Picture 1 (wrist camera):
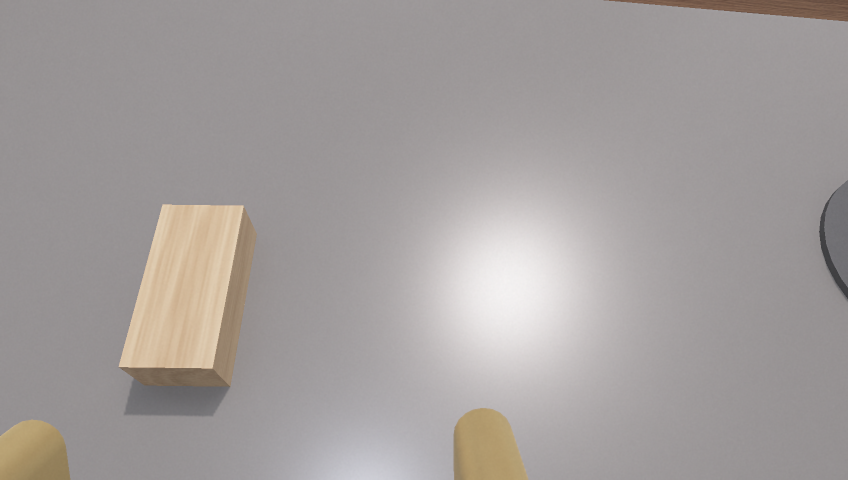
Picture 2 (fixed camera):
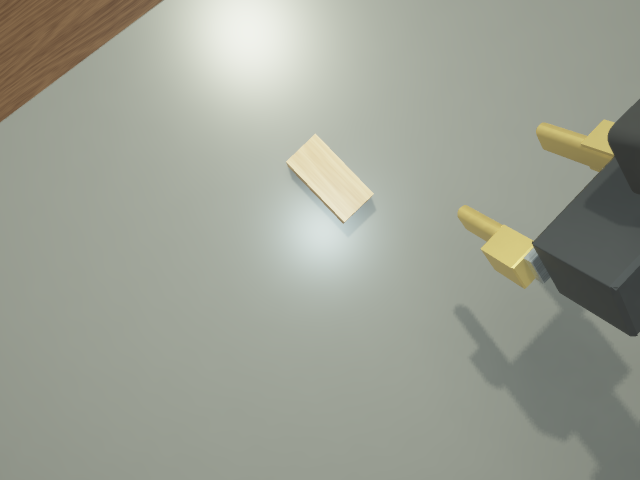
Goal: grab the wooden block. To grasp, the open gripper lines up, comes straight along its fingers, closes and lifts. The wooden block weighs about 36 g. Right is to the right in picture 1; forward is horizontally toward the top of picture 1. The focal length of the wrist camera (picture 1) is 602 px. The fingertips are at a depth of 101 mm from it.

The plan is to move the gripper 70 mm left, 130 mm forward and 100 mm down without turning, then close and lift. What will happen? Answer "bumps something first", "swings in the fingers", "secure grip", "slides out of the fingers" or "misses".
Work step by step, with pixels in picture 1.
Open fingertips: (117, 181) and (268, 178)
Their height above the table: 33 mm
Way in: clear.
Between the pads: nothing. They close 3 mm short of it.
Answer: misses

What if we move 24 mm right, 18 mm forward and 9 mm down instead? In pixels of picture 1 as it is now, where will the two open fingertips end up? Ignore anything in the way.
(247, 387) and (569, 379)

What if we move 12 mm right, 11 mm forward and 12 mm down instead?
(186, 423) and (509, 415)
